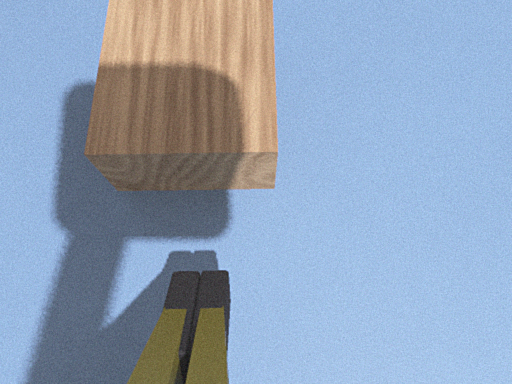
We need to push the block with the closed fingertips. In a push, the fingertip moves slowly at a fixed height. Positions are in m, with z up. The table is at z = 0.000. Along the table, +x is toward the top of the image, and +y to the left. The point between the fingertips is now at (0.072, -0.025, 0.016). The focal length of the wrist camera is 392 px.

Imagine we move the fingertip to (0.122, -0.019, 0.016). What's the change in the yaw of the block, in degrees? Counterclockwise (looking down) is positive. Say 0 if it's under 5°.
0
